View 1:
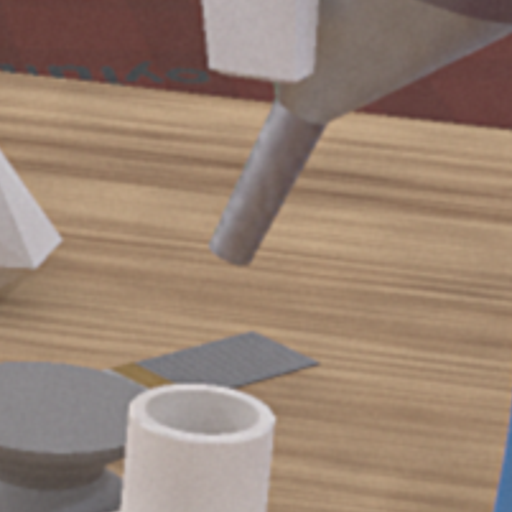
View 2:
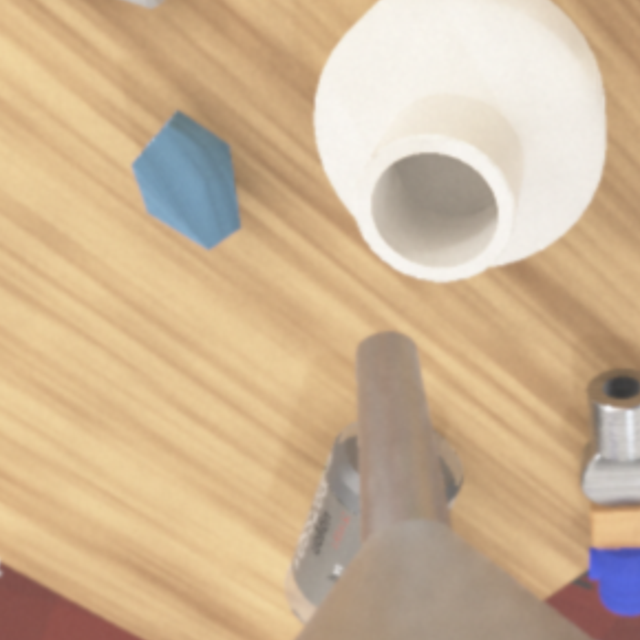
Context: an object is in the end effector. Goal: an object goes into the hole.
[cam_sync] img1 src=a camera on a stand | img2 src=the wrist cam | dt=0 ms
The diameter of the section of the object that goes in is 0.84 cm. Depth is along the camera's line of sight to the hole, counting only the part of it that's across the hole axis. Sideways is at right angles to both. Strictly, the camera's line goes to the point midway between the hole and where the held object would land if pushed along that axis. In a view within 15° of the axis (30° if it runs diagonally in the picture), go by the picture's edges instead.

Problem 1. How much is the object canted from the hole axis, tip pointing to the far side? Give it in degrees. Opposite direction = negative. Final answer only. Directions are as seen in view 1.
+2

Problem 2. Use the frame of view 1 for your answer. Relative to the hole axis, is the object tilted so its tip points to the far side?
yes

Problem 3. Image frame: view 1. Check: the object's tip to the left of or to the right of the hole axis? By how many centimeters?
right, 0.19 cm

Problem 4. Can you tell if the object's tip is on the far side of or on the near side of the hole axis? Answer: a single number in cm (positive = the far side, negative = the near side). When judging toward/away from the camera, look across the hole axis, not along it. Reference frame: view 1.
-0.47

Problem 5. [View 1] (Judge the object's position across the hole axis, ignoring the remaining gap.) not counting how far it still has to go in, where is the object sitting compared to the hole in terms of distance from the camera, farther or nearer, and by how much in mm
nearer, 4.7 mm
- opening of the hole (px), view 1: (202, 411)
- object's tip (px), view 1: (229, 254)
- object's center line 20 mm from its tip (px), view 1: (288, 137)
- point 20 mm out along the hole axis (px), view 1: (213, 286)
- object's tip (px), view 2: (386, 352)
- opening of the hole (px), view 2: (435, 212)
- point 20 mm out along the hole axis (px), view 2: (408, 283)
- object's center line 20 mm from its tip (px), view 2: (403, 502)
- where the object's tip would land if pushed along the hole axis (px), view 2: (425, 244)
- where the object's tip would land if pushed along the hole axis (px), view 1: (214, 425)

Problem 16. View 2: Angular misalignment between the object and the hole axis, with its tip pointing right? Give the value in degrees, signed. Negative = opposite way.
-19
